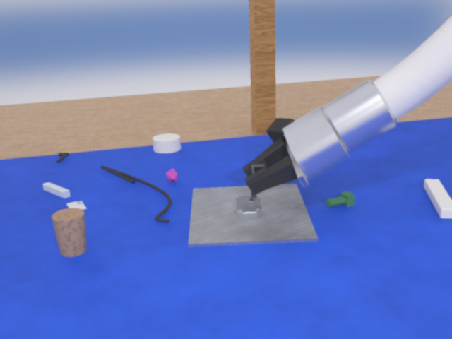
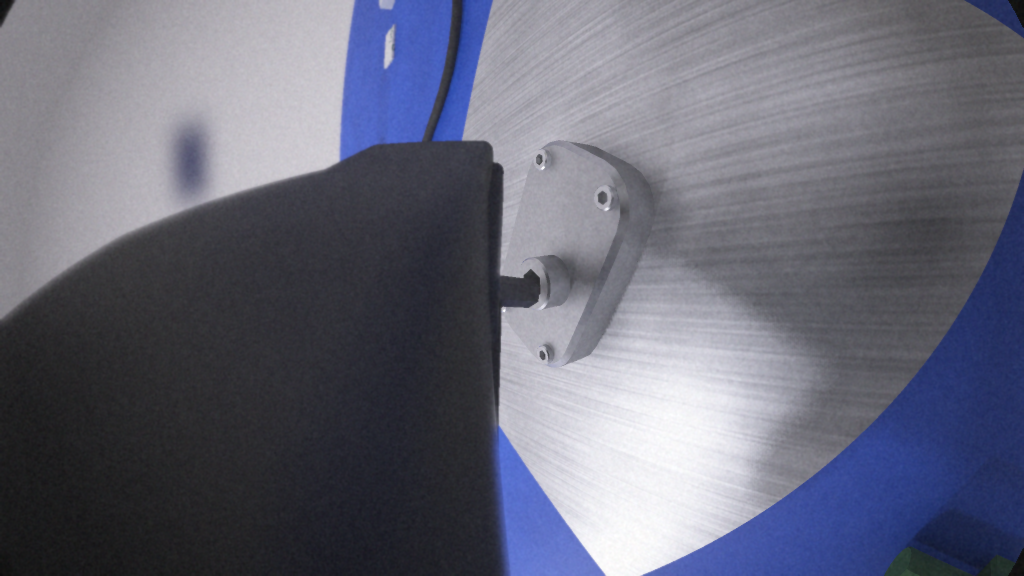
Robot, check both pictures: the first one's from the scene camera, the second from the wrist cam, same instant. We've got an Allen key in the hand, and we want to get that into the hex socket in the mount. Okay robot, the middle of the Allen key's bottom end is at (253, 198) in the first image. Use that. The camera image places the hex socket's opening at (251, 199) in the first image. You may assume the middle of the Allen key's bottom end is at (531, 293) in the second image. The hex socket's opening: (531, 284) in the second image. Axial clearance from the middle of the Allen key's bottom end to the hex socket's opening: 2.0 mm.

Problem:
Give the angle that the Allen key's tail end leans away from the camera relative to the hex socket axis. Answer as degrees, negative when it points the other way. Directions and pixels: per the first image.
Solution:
+16
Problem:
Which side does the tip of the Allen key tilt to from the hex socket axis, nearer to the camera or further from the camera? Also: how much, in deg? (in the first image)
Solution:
Nearer, 16°
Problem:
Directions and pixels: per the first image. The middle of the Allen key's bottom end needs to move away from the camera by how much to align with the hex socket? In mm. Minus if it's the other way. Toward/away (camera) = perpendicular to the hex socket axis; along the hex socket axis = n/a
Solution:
-0.2
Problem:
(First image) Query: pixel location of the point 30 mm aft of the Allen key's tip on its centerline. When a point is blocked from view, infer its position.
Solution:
(252, 171)
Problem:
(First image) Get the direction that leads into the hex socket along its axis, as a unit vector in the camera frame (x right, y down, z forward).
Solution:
[0.04, 0.94, 0.34]
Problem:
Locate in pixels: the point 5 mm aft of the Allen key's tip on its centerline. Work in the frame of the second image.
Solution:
(512, 292)
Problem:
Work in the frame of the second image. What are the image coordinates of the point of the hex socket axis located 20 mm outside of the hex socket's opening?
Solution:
(439, 300)
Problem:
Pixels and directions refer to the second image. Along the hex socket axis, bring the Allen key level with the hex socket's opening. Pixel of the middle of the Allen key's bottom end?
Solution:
(539, 292)
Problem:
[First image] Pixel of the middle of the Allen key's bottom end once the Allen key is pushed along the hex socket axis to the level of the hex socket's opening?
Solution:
(253, 199)
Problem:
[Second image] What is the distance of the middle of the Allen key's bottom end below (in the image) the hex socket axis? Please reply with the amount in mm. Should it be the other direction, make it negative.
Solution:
+1.8
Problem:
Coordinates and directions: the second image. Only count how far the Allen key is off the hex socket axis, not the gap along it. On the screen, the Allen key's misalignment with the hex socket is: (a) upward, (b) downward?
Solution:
(b) downward
